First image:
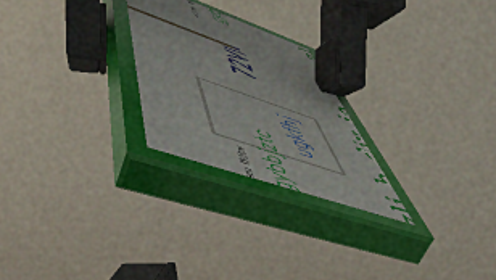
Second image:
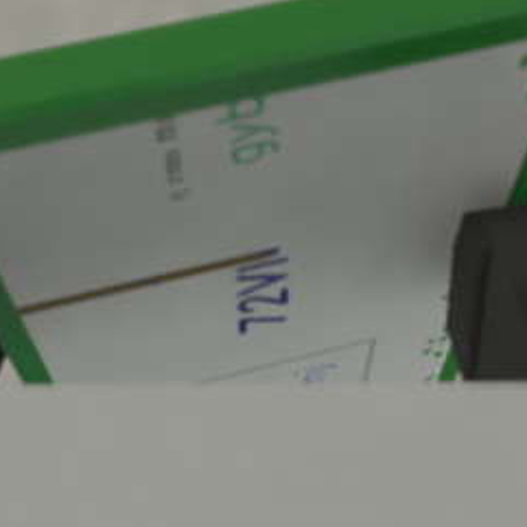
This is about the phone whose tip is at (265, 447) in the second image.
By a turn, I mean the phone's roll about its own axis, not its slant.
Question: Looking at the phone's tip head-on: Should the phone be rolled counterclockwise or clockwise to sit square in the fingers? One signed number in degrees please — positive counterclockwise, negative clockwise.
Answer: +15

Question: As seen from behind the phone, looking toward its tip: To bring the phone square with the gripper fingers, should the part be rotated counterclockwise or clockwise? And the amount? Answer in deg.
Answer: clockwise, 15°

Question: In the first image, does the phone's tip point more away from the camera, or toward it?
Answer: toward

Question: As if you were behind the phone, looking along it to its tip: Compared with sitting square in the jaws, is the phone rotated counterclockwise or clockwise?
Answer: counterclockwise
